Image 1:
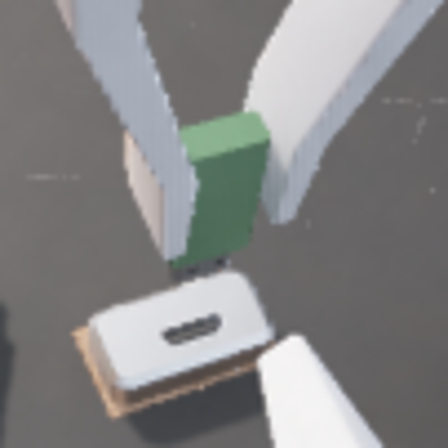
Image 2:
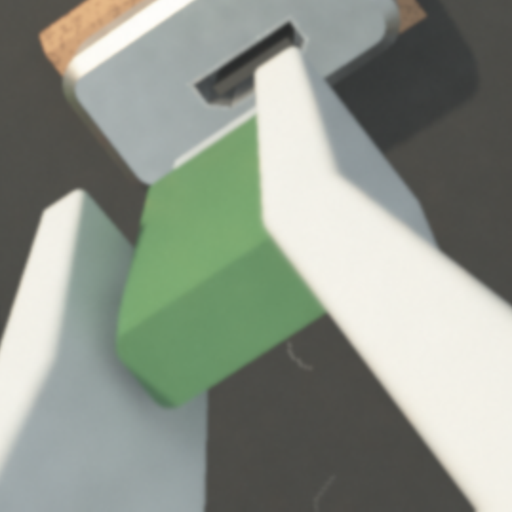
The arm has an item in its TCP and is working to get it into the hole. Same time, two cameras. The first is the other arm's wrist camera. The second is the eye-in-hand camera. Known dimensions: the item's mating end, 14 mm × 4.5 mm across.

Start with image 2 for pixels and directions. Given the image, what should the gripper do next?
It's lined up and straight, so guide it straight in.
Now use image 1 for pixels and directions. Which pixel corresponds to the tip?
(199,269)
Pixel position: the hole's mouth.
(192,330)
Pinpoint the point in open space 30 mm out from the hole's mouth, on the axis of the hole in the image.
(200,256)
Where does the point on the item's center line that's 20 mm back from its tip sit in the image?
(209,212)
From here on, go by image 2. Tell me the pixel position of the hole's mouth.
(253,68)
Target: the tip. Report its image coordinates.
(241,140)
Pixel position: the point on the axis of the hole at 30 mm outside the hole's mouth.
(237,156)
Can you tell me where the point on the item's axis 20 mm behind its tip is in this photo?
(236,209)
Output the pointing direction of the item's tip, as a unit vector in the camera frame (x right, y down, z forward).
[0.03, -0.23, 0.97]
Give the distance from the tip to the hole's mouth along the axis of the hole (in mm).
25.2
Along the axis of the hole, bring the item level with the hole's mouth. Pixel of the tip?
(254,69)
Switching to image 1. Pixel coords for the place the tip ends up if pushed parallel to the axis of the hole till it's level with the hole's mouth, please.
(193,331)
